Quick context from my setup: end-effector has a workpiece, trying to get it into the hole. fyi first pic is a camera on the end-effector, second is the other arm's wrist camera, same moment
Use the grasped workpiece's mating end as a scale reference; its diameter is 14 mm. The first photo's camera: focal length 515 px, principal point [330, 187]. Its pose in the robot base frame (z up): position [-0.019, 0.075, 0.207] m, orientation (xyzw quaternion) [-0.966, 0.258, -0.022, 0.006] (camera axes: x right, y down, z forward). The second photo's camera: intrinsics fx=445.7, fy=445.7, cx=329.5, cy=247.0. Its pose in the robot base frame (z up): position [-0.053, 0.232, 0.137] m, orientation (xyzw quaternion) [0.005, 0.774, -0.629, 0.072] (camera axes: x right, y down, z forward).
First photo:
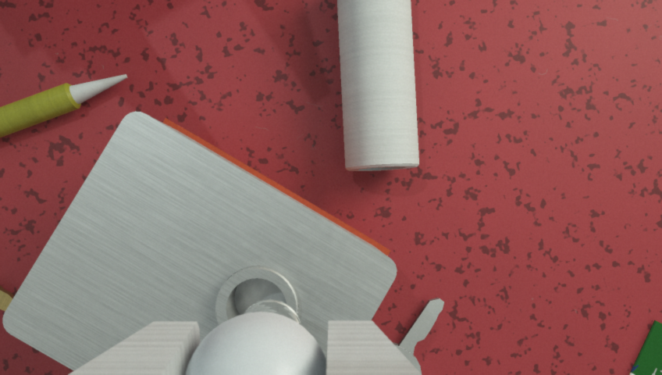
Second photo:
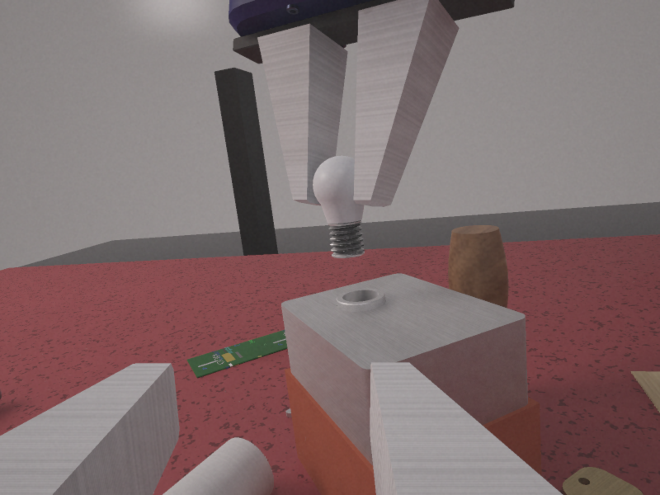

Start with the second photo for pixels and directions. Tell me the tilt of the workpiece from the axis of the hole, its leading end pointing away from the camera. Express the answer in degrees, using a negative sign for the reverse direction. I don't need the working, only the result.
-3

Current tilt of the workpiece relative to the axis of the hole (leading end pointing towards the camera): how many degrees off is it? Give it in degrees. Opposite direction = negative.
3

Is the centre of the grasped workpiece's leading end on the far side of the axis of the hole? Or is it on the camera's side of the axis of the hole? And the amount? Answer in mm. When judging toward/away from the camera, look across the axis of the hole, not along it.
Far side, 3.5 mm

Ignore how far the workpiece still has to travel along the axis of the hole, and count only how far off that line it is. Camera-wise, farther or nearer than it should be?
Farther

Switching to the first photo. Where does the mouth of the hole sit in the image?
[256, 308]

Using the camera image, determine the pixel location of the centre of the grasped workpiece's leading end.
[269, 330]

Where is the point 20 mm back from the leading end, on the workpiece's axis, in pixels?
[262, 366]

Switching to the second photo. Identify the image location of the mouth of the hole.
[360, 295]

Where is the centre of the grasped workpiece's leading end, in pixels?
[348, 255]

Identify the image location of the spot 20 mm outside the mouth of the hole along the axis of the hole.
[355, 248]

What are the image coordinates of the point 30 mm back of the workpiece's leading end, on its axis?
[340, 181]

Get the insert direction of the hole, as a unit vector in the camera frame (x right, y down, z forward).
[0.12, 0.97, 0.20]

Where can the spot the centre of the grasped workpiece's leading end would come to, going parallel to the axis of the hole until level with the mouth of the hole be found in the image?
[352, 293]

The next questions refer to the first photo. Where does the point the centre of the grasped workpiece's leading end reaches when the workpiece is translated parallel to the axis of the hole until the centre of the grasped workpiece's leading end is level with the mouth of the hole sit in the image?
[275, 313]

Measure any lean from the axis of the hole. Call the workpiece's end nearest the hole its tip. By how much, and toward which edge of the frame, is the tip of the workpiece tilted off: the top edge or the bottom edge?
3° toward the top edge

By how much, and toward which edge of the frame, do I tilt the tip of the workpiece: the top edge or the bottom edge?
3° toward the bottom edge
